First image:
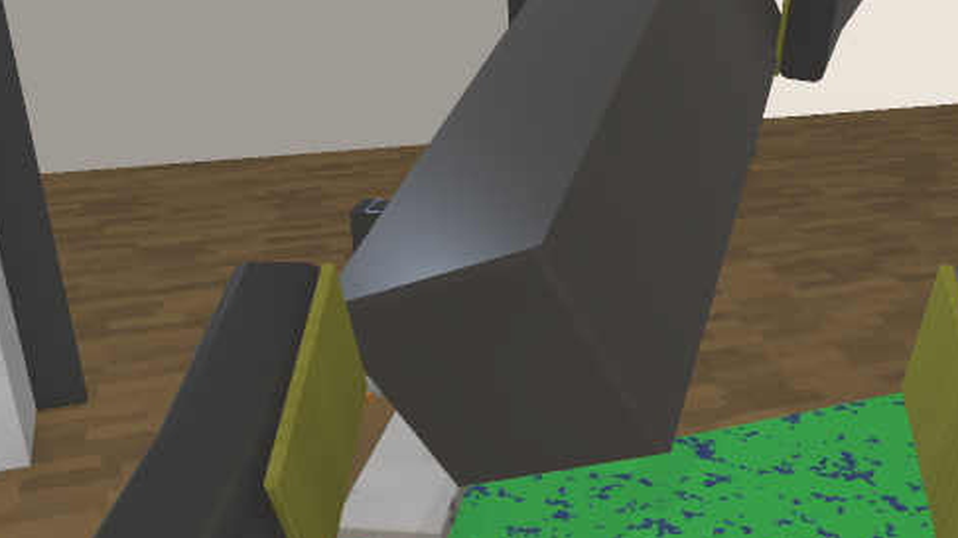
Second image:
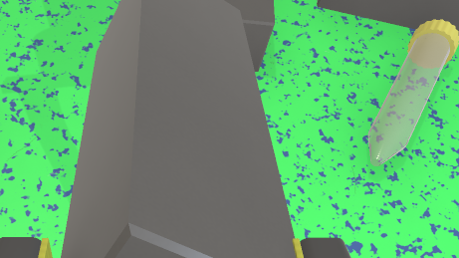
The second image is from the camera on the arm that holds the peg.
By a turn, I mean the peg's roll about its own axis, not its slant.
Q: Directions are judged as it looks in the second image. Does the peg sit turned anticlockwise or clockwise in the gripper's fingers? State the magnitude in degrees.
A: Clockwise, 29.2°
